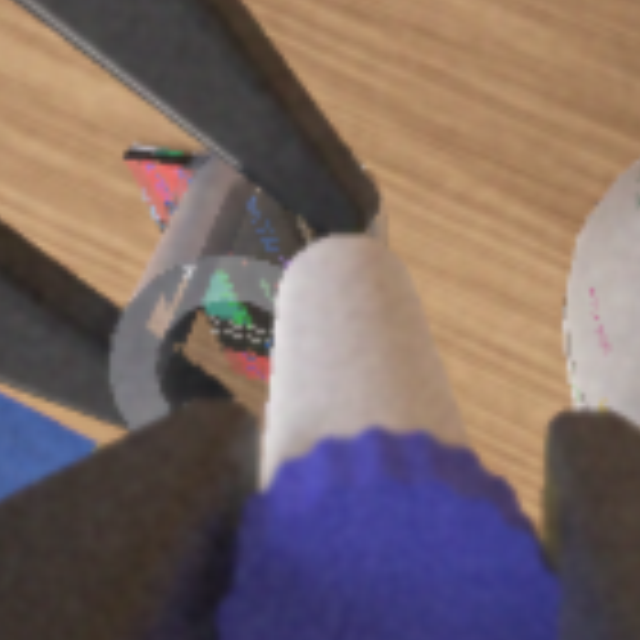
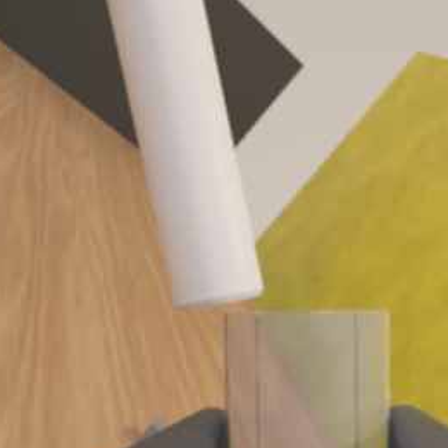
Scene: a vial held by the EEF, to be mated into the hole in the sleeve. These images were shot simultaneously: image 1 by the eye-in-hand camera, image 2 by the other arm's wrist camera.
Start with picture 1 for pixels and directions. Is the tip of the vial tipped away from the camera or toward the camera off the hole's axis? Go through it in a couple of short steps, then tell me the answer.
If it were straight, the vial would be seen about 20° from end-on
It's seen about 9° from end-on
Its back end leans 20 - 9 = 11° toward the camera, so its tip points away from the camera
Final answer: away
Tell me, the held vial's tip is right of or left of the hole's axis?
right
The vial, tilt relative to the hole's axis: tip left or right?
left
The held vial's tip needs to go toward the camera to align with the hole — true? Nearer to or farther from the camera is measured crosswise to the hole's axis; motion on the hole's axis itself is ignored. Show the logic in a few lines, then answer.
Picture 1: tip at (347, 302), hole at (231, 371)
Picture 2: tip at (220, 303), hole at (306, 312)
Let g be the gap along the axis, d the offset away from picture 1's camera, and s the offset to the right in picture 1
s ≈ 9.6 mm
In picture 1 it looks -10.1 mm out along the axis: 0.38 g + 0.92 d - 0.06 s = -10.1
In picture 2 it looks 1.4 mm out along the axis: 1.0 g + 0.01 s = 1.4
Solving: g = 1.3 mm, d = -10.9 mm
Final answer: no
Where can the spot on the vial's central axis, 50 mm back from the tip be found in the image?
(361, 408)
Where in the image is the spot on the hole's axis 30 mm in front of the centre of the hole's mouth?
(190, 494)
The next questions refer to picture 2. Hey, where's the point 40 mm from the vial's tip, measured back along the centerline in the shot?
(166, 50)
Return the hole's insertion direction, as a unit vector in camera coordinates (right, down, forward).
[0.01, 1.00, 0.04]
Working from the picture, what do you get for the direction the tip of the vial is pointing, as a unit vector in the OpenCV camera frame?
[0.20, 0.98, 0.07]
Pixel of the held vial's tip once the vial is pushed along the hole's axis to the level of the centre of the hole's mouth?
(220, 312)
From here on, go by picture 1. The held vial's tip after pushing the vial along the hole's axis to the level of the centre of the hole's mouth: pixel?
(347, 297)
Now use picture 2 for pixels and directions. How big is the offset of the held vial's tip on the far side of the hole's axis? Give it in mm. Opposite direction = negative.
6.2
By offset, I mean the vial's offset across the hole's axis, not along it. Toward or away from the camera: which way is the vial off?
Away from the camera
